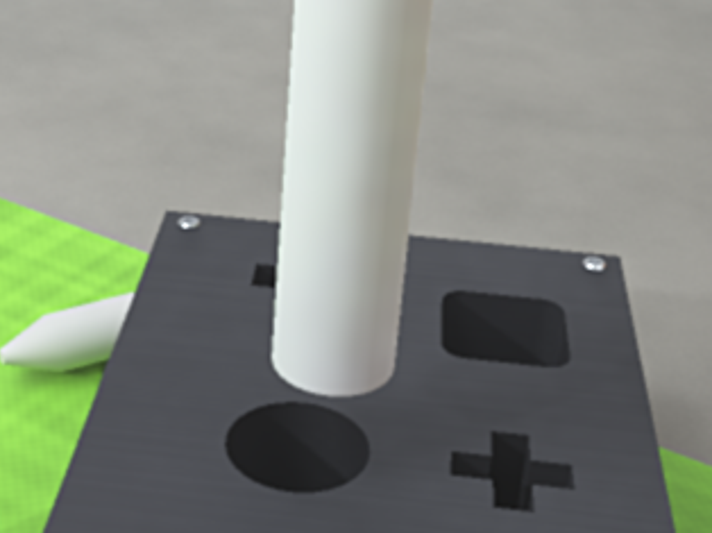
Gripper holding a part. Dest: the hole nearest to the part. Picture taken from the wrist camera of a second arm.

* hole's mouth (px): x=297, y=445
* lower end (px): x=333, y=360
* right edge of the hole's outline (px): x=370, y=451
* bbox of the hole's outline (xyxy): [224, 401, 370, 493]
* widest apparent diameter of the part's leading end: 122 px
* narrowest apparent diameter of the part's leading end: 68 px
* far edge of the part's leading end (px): x=335, y=327
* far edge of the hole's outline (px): x=301, y=402
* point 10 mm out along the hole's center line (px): x=301, y=391
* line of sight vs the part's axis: 56°
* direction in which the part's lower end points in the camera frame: [-0.05, 0.90, 0.44]
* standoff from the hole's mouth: 15.8 mm
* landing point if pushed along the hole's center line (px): x=326, y=446
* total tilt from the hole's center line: 1°
